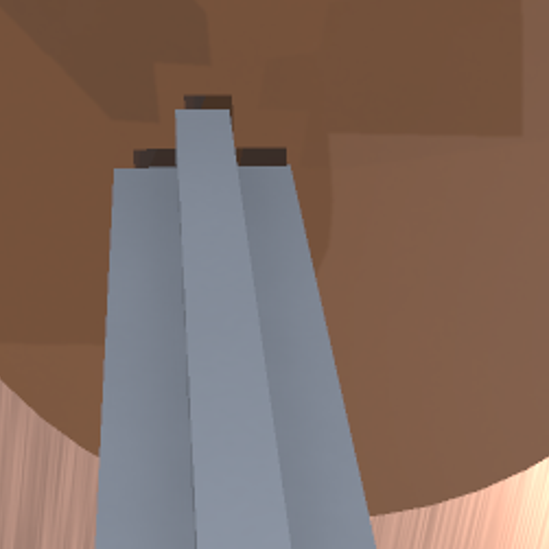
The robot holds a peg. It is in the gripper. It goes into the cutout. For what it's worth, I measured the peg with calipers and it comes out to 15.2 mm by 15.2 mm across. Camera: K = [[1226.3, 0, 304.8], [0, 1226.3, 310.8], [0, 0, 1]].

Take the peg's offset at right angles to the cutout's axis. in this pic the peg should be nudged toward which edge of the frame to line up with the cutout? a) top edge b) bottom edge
b
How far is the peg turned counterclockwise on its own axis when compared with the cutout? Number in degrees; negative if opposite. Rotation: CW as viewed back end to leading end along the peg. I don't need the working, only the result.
-2
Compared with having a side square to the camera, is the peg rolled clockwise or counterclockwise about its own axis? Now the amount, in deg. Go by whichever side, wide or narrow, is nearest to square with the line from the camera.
4° clockwise
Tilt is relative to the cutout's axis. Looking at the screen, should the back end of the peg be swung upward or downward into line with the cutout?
upward
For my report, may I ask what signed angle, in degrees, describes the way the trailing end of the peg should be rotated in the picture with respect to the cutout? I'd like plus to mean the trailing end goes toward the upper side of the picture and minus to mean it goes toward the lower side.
+13°
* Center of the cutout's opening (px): [210, 171]
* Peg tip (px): [203, 190]
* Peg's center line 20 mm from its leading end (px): [213, 313]
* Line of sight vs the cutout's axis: 14°
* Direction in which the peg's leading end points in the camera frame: [-0.11, -0.54, 0.84]
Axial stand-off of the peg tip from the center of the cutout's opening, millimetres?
Hard to tell when looking along the axis: roughly 13 to 26 mm. A look from the side would help.
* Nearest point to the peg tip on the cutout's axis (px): [199, 217]
